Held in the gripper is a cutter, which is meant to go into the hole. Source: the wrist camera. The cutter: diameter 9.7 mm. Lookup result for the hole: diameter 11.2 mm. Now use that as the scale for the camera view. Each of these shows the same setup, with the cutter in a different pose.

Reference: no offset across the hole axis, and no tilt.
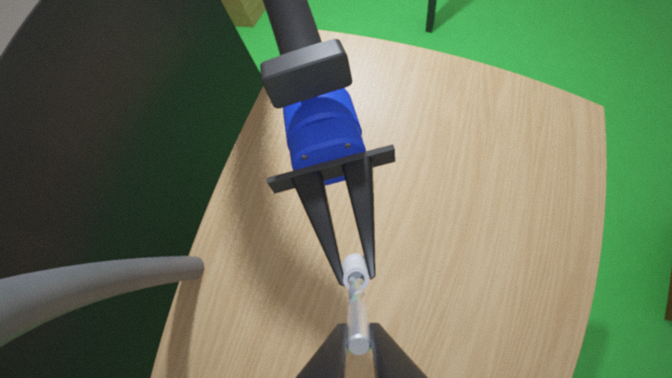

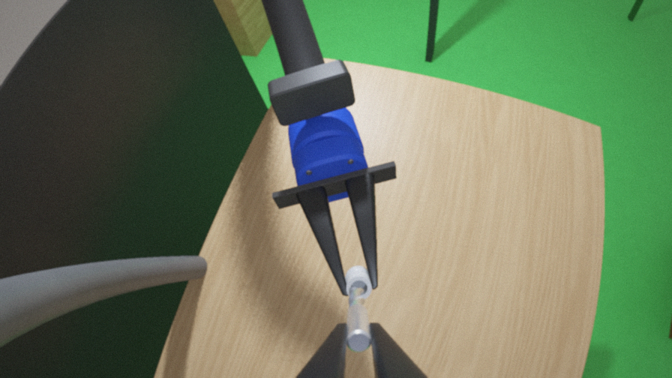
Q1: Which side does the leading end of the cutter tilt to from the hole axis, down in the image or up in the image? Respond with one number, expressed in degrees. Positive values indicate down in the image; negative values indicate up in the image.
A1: 0
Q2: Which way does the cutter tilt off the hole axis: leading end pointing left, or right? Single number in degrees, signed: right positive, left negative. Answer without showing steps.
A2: 0
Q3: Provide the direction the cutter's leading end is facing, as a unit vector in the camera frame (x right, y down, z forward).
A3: [0.05, 0.08, 1.00]

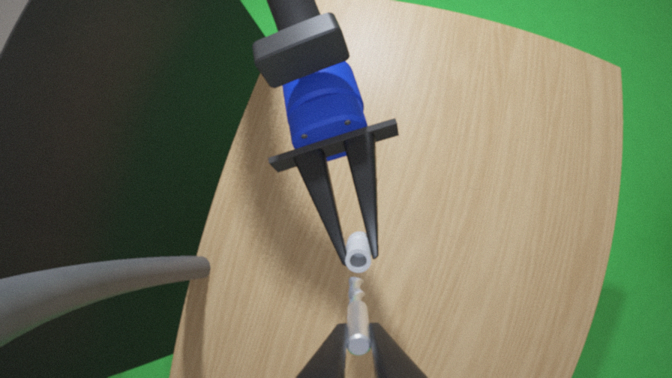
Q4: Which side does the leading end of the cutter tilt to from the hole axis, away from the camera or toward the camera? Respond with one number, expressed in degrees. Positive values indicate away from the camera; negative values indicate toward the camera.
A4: 8
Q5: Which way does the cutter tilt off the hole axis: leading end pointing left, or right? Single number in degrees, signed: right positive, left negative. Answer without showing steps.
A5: -2
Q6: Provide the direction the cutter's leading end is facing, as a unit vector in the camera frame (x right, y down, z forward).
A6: [0.05, -0.01, 1.00]

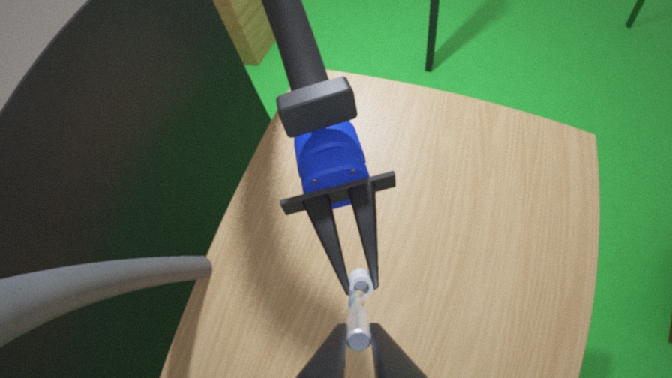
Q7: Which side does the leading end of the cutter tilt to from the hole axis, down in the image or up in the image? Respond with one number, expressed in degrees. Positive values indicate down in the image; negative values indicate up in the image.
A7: 0
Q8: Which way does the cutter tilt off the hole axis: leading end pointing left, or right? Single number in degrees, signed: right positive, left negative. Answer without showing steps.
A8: 0
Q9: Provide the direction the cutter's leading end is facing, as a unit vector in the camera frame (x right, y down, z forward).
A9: [0.05, 0.11, 0.99]

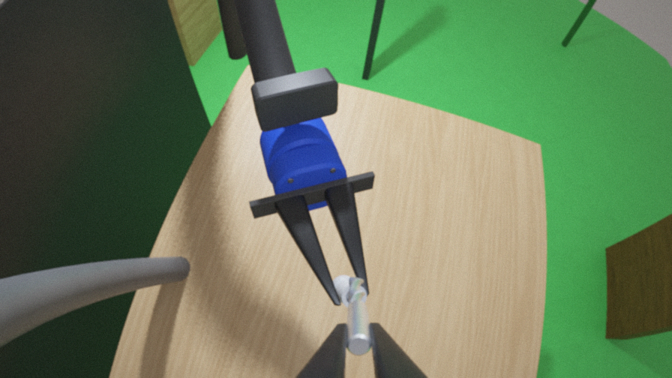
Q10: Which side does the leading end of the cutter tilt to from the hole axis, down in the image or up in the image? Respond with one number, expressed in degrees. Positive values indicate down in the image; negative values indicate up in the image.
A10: -8
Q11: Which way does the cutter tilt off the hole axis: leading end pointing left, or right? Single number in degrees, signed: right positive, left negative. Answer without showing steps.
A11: 13
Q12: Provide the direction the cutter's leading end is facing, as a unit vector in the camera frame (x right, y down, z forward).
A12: [0.05, -0.01, 1.00]

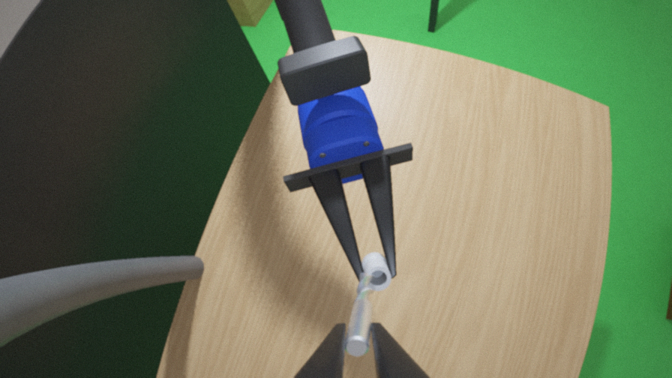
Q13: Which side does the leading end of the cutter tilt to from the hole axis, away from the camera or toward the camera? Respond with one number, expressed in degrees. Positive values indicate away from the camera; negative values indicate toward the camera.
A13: -1
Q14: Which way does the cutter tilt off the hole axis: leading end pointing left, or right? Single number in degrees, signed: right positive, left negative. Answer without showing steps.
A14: 6
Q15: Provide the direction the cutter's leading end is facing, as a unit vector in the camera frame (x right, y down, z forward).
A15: [0.14, -0.05, 0.99]

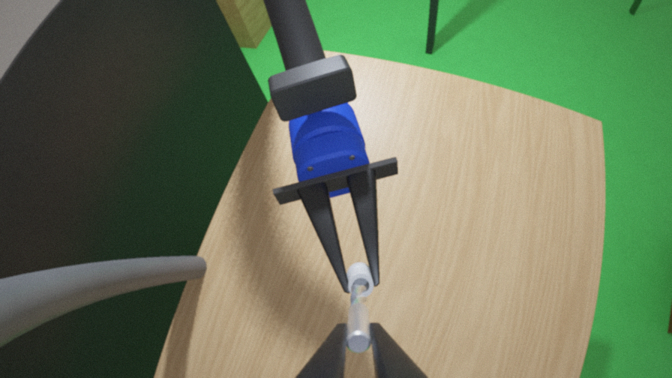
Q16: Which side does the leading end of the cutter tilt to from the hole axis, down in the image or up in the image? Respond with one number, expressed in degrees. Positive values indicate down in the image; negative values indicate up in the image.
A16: 0
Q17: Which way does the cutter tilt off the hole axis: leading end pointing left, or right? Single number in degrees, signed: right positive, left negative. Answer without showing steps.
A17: 1
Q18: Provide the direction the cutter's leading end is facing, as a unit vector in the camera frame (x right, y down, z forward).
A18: [0.07, 0.06, 1.00]

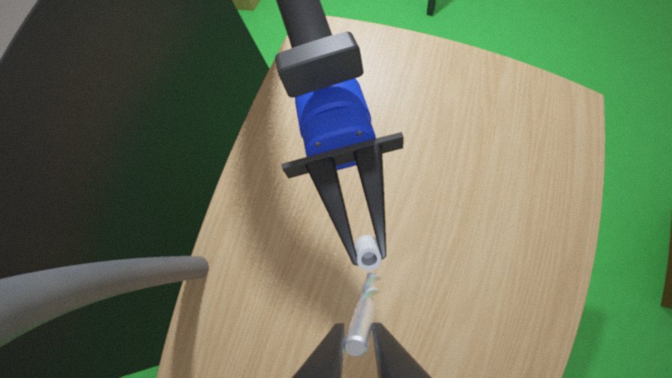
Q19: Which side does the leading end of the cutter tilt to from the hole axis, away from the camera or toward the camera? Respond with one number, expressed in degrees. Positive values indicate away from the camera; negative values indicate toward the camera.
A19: 2
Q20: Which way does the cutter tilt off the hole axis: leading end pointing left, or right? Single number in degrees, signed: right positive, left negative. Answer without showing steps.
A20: 8
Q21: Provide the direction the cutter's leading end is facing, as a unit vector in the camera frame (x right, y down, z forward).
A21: [0.19, -0.05, 0.98]
